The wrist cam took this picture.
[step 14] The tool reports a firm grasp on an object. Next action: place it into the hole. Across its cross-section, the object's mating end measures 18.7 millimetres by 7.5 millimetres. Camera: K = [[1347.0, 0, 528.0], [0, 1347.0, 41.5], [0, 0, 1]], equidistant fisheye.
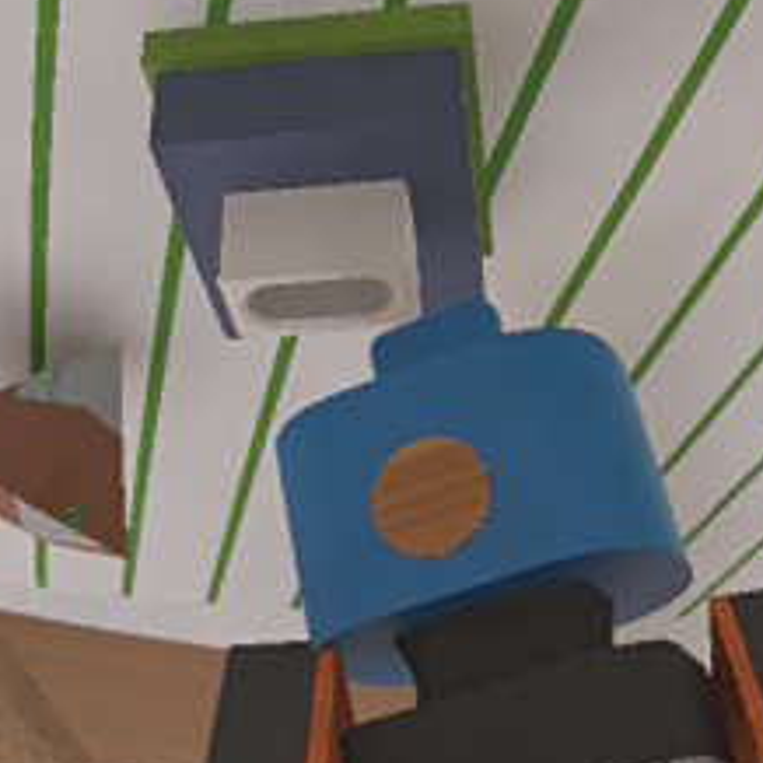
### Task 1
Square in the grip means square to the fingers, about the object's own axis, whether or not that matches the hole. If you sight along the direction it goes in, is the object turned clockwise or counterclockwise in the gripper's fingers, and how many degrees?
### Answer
Counterclockwise, 17 degrees
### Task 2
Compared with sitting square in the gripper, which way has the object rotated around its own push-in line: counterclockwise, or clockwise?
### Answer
It has rotated counterclockwise, by 17 degrees.
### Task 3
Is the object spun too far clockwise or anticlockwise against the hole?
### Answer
anticlockwise
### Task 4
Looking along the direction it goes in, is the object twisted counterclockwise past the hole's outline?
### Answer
Yes.
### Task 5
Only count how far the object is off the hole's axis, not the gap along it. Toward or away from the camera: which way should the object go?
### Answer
Away from the camera
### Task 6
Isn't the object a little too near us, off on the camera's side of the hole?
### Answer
Yes
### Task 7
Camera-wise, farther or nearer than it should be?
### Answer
Nearer
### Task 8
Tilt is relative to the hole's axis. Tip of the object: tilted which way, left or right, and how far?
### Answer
9° to the left
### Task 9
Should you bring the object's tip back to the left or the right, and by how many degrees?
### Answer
The right, 9°
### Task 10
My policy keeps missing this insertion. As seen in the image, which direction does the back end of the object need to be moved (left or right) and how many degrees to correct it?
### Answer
Left, 9 degrees
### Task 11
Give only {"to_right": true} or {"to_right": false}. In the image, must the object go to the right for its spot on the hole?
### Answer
{"to_right": false}
